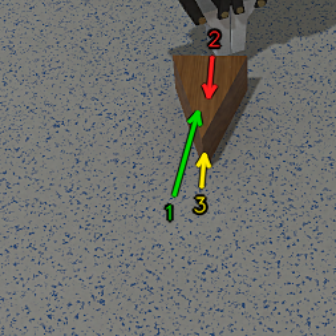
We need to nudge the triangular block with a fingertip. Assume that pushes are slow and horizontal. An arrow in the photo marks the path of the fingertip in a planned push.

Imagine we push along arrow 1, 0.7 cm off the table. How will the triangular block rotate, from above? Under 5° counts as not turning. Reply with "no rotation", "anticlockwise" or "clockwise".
anticlockwise
